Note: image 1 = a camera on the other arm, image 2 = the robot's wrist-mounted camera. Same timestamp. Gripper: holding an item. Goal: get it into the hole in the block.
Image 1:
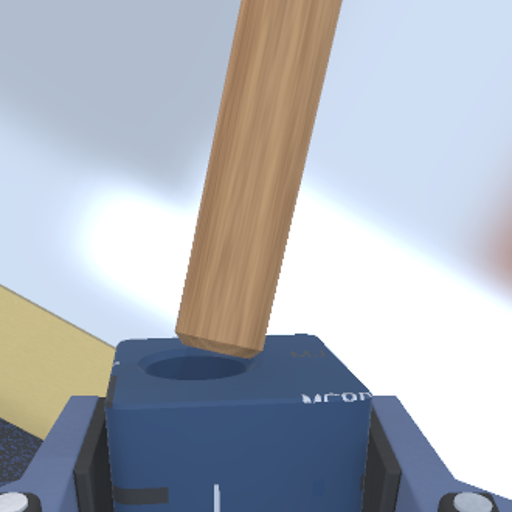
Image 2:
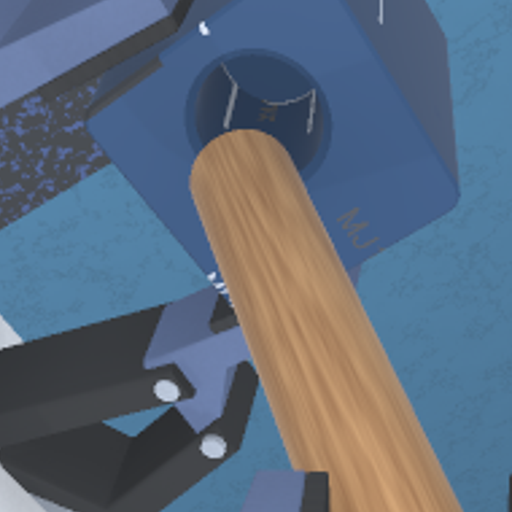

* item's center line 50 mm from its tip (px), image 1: [284, 33]
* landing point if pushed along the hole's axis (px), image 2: [241, 163]
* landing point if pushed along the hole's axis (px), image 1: [216, 370]
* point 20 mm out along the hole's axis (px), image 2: [245, 189]
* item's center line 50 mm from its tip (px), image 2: [332, 390]
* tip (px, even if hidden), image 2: [239, 173]
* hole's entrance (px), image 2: [258, 125]
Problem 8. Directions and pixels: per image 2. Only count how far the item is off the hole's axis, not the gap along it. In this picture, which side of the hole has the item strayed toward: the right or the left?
It has strayed toward the left.
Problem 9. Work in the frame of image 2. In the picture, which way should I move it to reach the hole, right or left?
right
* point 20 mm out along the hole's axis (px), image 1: [193, 246]
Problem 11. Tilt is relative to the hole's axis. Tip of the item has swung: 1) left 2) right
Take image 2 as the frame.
1
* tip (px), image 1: [216, 351]
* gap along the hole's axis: 3.4 mm
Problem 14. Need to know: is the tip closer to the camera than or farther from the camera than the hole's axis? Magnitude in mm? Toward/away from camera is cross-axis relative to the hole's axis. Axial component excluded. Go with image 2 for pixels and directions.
farther, 6.3 mm
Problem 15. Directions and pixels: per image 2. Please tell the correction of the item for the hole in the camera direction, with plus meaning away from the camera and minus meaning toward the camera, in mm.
-6.3 mm
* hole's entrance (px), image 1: [196, 362]
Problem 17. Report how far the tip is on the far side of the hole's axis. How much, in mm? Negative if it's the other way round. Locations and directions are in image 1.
-5.3
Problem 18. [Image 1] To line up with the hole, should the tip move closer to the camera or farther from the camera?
farther
